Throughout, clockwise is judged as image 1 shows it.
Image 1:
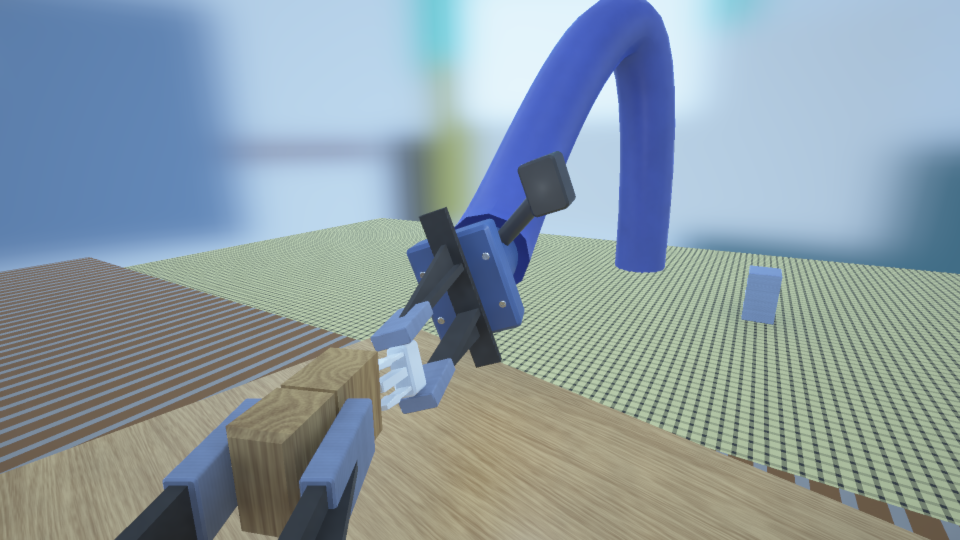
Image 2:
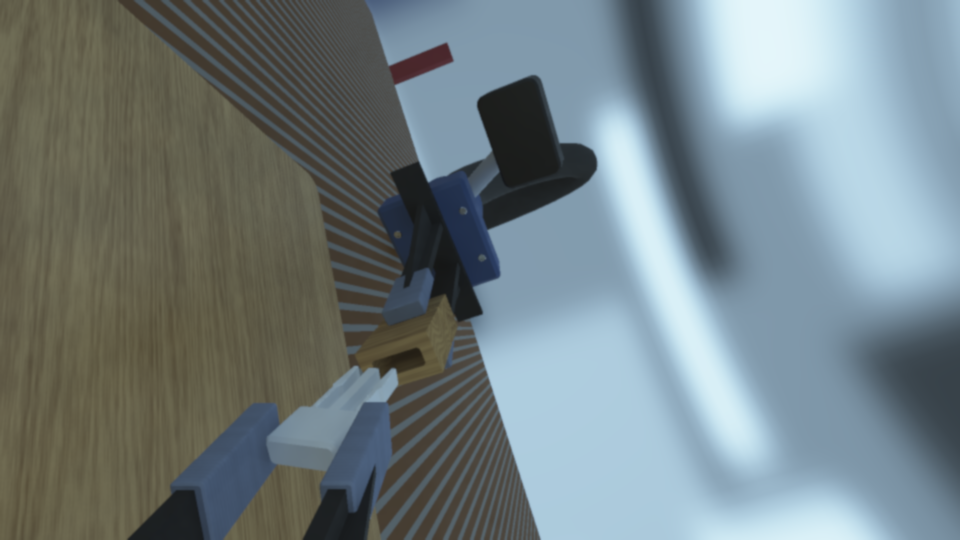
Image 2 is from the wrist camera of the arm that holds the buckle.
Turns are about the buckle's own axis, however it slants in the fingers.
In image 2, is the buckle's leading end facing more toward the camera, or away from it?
away
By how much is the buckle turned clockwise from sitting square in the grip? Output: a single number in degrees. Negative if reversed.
4
